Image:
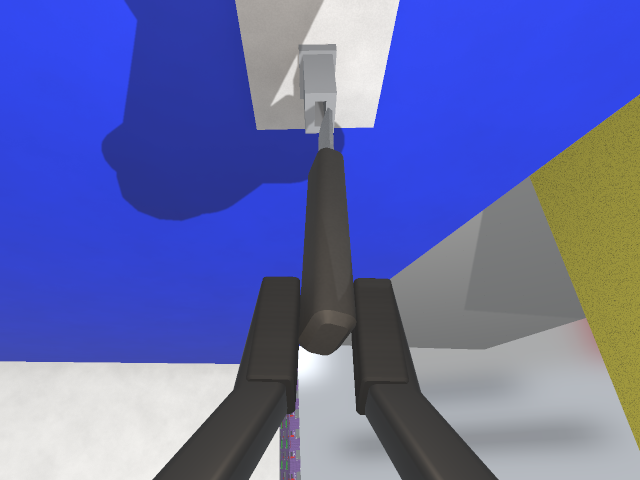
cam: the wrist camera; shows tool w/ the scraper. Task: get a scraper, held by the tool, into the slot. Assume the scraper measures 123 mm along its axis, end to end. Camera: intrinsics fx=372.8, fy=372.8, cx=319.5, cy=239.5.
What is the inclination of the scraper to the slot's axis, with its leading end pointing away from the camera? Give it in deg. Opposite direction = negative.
21

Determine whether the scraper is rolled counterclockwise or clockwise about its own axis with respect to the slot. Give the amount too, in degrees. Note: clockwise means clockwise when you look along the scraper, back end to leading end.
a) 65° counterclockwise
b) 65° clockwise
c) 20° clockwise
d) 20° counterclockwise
c

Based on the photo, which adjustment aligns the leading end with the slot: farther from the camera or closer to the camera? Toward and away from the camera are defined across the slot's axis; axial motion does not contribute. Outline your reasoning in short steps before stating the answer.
Leading end at (325, 115), slot at (320, 114)
Gap along the axis ≈ 10.3 mm
Pushed straight in, it lands at (324, 100)
Its miss has a component of 13.8 px closer to the camera
Scale that way ≈ 1.58 px/mm
Offset = 13.8 / 1.58 = 8.7 mm
Final answer: Farther

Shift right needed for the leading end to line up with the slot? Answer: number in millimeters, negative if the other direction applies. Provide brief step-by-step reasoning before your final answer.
Leading end at (325, 115), slot at (320, 114)
Gap along the axis ≈ 10.3 mm
Pushed straight in, it lands at (324, 100)
Its miss has a component of 5.0 px right
Scale that way ≈ 2.02 px/mm
Offset = 5.0 / 2.02 = 2.5 mm
Final answer: -2.5

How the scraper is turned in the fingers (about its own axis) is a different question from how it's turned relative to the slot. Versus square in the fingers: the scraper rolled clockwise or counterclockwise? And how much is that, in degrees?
Clockwise, 20°

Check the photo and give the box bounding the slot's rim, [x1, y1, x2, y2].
[314, 101, 326, 126]

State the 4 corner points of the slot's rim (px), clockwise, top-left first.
(315, 101), (326, 101), (325, 126), (314, 126)

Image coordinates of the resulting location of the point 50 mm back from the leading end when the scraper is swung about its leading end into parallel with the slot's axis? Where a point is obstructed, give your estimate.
(332, 203)
